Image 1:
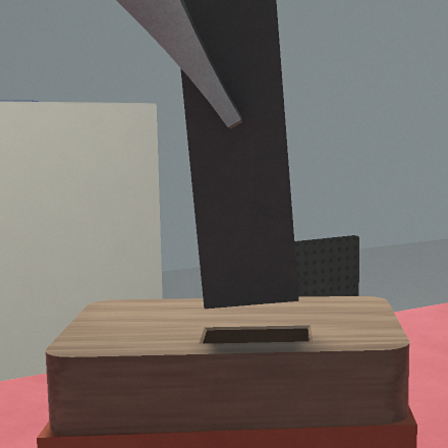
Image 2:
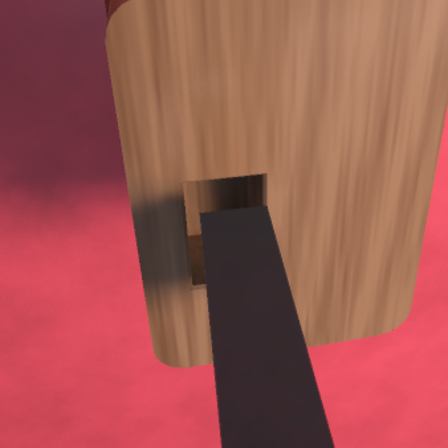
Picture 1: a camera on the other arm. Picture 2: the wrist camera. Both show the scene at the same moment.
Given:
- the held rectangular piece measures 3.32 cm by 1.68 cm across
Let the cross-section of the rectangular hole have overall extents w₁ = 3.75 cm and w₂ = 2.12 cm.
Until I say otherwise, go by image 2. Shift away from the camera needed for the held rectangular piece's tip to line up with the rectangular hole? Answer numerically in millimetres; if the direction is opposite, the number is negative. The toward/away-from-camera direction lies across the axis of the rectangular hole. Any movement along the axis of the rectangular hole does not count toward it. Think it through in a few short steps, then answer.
Image 2: tip at (236, 261), rectangular hole at (226, 234)
Image 1: tip at (252, 299), rectangular hole at (257, 334)
Let g be the gap along the axis, d the offset away from image 2's camera, and s the offset to the right in image 2
s ≈ 1.3 mm
In image 2 it looks 7.3 mm out along the axis: 0.66 g + 0.75 d = 7.3
In image 1 it looks 12.6 mm out along the axis: 0.97 g + 0.02 d + 0.26 s = 12.6
Solving: g = 12.7 mm, d = -1.4 mm
Final answer: +1.4

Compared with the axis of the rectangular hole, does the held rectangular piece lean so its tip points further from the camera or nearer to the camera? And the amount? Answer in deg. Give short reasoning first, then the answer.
If it were straight, the held rectangular piece would be seen about 44° from end-on
It's seen about 40° from end-on
Its back end leans 44 - 40 = 4° nearer to the camera, so its tip points further from the camera
Final answer: 4° further

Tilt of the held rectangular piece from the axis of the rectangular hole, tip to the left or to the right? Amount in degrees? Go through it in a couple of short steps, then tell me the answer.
Tip at (236, 261)
50 mm back along its center line: (266, 433)
If it were straight, that would be at (272, 443)
The difference has a component of 4.4 px to the left
At about 5.37 px/mm, that's 4.4 / 5.37 = 0.8 mm
Its back end leans asin(0.8 / 50) = 1° that way, so its tip points to the right
Final answer: 1° right
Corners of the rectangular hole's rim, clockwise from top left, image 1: (206, 327), (308, 325), (309, 340), (201, 343)
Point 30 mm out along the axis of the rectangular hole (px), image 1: (256, 252)
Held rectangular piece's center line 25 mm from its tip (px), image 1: (246, 231)
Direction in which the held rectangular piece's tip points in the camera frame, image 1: [0.05, 0.98, 0.20]
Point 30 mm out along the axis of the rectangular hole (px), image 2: (242, 317)
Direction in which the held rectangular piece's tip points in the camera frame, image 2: [-0.19, -0.45, 0.87]
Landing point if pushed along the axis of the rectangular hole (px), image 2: (230, 229)
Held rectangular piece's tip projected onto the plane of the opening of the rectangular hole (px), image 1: (252, 333)

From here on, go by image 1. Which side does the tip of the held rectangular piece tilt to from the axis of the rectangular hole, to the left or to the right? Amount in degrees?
4° right

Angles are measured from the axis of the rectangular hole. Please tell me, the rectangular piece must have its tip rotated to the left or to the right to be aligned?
To the left.
